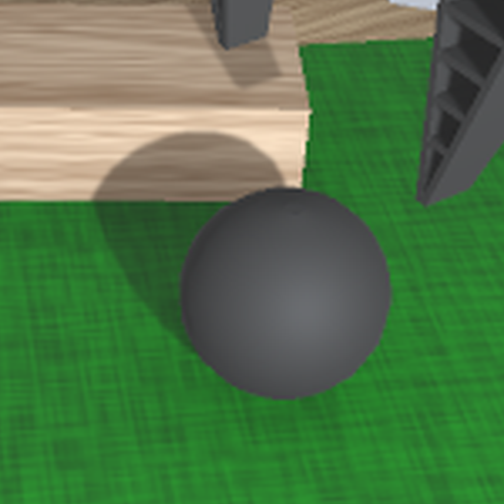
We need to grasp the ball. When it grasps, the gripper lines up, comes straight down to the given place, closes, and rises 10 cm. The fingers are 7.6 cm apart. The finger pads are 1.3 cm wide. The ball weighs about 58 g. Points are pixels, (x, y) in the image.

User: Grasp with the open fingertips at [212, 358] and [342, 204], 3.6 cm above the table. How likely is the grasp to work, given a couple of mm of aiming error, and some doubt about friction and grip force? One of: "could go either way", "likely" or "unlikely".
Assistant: could go either way
